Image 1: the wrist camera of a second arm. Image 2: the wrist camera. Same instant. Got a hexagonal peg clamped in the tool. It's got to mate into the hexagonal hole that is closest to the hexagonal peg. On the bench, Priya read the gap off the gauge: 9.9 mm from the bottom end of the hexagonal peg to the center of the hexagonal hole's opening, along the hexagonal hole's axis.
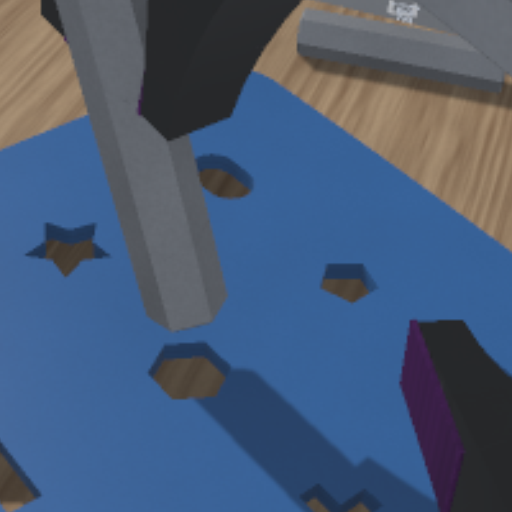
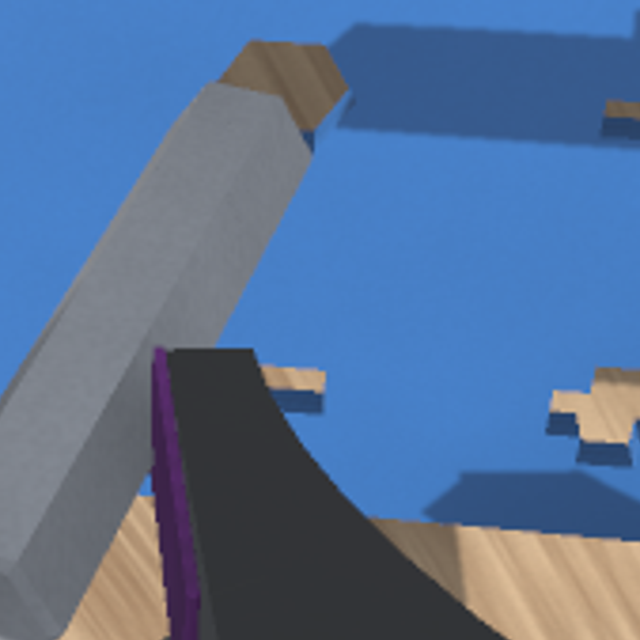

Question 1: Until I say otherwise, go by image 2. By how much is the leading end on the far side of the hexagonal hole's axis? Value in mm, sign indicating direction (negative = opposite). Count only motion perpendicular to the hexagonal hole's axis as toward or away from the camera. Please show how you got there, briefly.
Image 2: leading end at (244, 136), hexagonal hole at (282, 97)
Image 1: leading end at (188, 309), hexagonal hole at (189, 370)
Let g be the gap along the axis, d the offset away from image 2's camera, and s the offset to the right in image 2
s ≈ -3.2 mm
In image 2 it looks 3.5 mm out along the axis: 0.52 g + 0.85 d + 0.01 s = 3.5
In image 1 it looks 9.3 mm out along the axis: 0.66 g - 0.5 d - 0.56 s = 9.3
Solving: g = 9.9 mm, d = -1.9 mm
Final answer: -1.9

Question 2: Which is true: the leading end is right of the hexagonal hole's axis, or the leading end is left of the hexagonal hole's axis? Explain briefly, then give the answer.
Leading end at (244, 136), hexagonal hole at (282, 97)
Gap along the axis ≈ 9.9 mm
Pushed straight in, it lands at (247, 78)
Its miss has a component of 35.1 px left
Scale that way ≈ 11.01 px/mm
Offset = 35.1 / 11.01 = 3.2 mm
Final answer: left

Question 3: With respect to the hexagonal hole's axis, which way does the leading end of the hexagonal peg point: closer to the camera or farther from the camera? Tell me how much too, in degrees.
closer, 4°

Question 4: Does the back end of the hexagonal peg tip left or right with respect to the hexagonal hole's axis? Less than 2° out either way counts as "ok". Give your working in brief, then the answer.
Leading end at (244, 136)
30 mm back along its center line: (116, 358)
If it were straight, that would be at (233, 353)
The difference has a component of 117.9 px left
At about 13.39 px/mm, that's 117.9 / 13.39 = 8.8 mm
Its back end leans asin(8.8 / 30) = 17° that way, so its leading end points right
Final answer: left

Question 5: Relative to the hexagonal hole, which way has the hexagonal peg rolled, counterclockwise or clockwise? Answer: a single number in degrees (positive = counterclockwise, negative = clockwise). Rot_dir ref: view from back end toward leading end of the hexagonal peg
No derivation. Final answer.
1
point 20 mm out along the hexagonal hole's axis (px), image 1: (194, 279)
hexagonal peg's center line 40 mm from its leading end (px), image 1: (125, 74)
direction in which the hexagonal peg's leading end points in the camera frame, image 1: [0.24, 0.85, 0.47]
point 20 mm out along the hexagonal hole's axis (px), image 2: (279, 222)
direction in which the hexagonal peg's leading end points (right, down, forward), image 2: [0.42, -0.56, 0.71]
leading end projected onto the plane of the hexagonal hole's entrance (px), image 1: (186, 352)

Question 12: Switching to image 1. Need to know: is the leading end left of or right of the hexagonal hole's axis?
left

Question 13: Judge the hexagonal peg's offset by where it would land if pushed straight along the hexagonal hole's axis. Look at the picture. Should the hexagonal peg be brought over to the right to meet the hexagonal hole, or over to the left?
right
